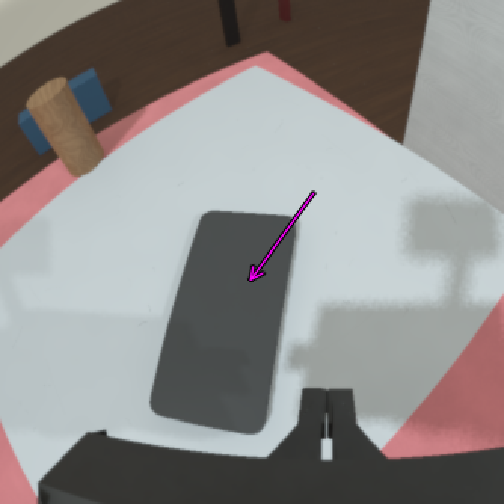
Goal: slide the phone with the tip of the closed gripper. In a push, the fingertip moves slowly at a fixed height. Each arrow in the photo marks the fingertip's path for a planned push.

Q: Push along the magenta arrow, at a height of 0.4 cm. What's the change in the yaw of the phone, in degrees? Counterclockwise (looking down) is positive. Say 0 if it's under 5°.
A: 0
